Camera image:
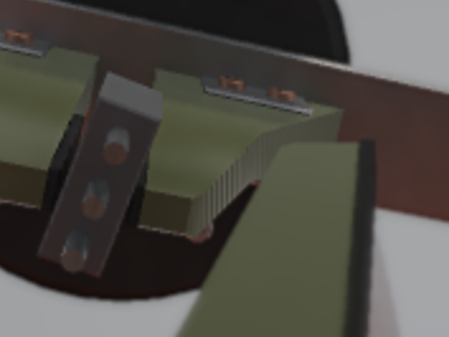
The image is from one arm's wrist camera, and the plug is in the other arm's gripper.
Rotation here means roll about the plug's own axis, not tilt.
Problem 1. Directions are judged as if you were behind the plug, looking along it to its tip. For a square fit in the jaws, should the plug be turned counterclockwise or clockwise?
Clockwise
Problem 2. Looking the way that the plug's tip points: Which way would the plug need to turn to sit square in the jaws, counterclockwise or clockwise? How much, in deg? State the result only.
Clockwise, 9.7°
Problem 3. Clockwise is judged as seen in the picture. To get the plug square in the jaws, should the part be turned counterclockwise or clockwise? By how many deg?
Counterclockwise, 9.7°
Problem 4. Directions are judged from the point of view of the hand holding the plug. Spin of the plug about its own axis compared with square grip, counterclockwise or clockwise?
Counterclockwise
